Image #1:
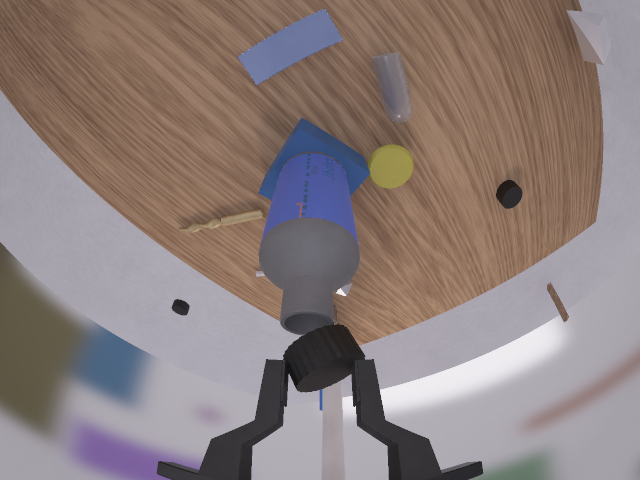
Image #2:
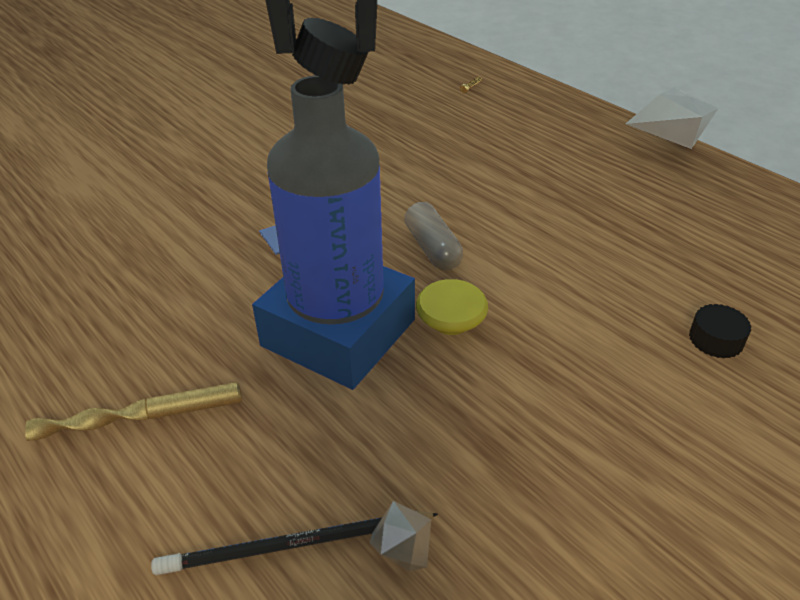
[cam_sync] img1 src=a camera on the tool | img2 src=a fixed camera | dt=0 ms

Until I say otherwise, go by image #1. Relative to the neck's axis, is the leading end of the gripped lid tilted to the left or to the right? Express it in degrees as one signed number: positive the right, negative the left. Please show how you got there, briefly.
Leading end at (316, 346)
10 mm back along its center line: (327, 366)
If it were straight, that would be at (316, 368)
The difference has a component of 10.5 px to the right
At about 2.5 px/mm, that's 10.5 / 2.5 = 4.2 mm
Its rear end leans asin(4.2 / 10) = 25° that way, so its leading end points to the left
Answer: -25
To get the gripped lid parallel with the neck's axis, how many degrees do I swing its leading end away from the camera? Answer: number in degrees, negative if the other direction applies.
-4
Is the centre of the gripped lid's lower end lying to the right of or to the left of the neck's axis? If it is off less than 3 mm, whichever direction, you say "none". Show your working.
Leading end at (316, 346), neck at (306, 324)
Gap along the axis ≈ 10.1 mm
Pushed straight on, it lands at (316, 326)
Its miss has a component of 10.2 px to the right
Scale that way ≈ 2.28 px/mm
Offset = 10.2 / 2.28 = 4.5 mm
Answer: Right
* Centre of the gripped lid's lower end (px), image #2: (324, 65)
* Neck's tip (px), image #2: (316, 86)
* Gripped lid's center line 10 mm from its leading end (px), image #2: (333, 44)
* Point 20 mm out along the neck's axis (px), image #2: (312, 42)
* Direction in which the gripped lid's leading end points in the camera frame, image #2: [-0.41, 0.72, 0.55]
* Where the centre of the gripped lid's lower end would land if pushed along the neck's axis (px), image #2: (326, 87)
